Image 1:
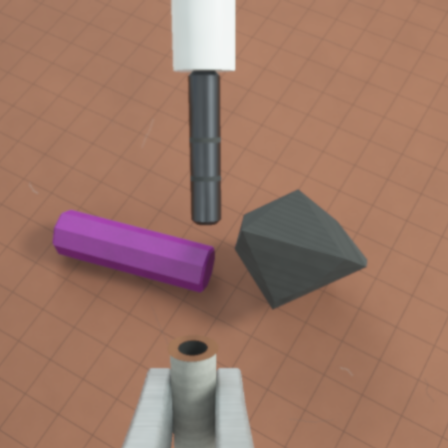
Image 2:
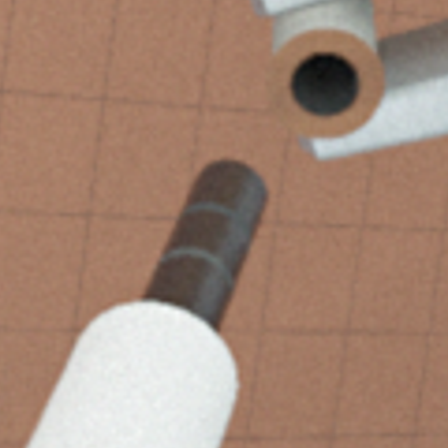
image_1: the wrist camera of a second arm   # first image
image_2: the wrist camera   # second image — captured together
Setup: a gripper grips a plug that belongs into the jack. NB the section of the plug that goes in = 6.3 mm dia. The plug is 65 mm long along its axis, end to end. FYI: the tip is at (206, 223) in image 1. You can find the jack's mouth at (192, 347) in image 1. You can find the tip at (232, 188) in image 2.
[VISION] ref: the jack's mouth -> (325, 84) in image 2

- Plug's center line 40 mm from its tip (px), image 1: (203, 14)
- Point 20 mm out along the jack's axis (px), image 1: (191, 263)
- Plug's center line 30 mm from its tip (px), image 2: (154, 376)
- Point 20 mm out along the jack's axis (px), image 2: (327, 168)
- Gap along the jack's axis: 25.8 mm
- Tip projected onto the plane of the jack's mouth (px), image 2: (240, 78)
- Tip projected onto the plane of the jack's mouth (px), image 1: (207, 331)
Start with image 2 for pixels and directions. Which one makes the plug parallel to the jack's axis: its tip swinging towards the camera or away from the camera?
Away
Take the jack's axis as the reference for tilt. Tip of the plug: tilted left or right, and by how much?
Right by 9°
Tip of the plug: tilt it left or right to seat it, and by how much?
Left by 9°
